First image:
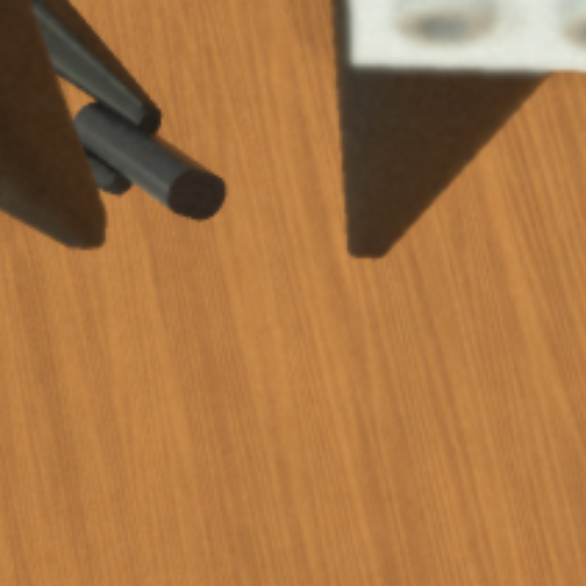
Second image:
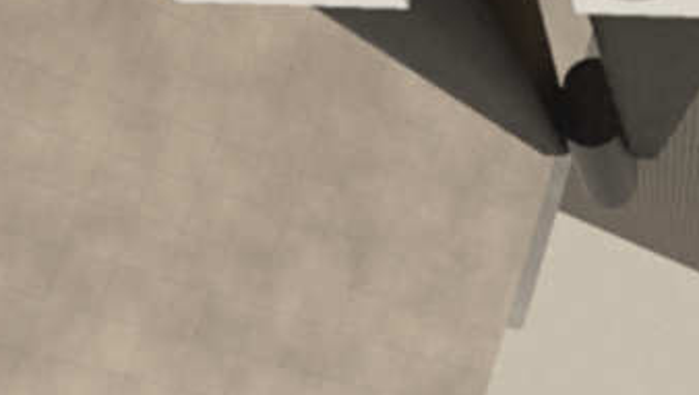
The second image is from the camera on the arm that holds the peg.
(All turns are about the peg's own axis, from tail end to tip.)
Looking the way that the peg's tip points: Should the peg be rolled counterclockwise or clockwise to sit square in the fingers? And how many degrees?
0°

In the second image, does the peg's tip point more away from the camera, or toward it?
away

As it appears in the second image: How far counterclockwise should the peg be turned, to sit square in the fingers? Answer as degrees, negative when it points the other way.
0
